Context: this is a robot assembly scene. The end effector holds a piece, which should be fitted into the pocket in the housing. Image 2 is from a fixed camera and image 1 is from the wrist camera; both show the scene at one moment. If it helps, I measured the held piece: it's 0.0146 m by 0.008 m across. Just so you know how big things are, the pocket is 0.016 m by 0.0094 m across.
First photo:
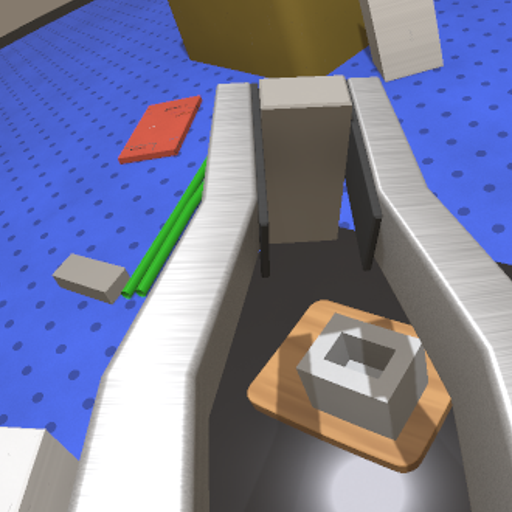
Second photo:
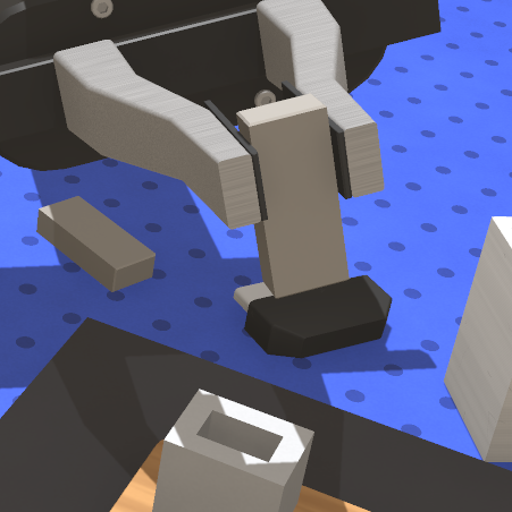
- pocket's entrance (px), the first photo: [359, 354]
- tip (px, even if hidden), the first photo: [299, 227]
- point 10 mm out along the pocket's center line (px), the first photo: [352, 331]
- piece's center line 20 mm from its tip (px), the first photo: [302, 159]
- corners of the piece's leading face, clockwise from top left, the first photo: [265, 216], [330, 212], [334, 239], [267, 243]
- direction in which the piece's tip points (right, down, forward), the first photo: [0.04, 0.73, 0.68]
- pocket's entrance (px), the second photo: [240, 435]
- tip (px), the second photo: [305, 281]
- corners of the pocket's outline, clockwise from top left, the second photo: [212, 410], [283, 436], [268, 462], [196, 434]
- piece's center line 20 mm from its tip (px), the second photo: [292, 187]
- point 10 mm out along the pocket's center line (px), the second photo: [247, 398]
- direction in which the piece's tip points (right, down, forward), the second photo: [0.20, 0.89, 0.40]
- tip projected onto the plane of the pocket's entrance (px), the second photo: [269, 447]
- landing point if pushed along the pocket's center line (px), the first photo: [337, 346]

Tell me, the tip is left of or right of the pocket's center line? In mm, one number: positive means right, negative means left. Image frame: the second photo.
6.4

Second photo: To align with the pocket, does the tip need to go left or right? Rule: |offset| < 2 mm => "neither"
left

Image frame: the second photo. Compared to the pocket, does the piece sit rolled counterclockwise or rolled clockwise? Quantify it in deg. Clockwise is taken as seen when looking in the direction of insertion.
37° counterclockwise

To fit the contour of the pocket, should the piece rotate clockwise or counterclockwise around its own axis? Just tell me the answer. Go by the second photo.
clockwise

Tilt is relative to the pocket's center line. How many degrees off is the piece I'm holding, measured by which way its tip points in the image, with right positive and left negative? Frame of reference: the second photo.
18°

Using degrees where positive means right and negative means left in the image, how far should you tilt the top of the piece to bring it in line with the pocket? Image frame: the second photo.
18°

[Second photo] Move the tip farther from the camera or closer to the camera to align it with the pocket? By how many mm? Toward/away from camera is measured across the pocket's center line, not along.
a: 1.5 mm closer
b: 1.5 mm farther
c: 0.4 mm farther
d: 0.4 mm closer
b

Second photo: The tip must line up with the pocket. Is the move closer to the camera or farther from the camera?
farther

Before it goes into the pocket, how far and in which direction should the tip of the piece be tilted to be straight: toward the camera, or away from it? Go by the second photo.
5° away from the camera

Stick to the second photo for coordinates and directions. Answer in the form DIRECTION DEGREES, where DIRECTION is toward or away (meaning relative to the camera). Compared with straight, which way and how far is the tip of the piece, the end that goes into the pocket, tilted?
toward 5

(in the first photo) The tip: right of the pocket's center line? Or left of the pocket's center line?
left

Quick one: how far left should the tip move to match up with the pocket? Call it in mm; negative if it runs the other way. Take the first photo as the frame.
-4.8
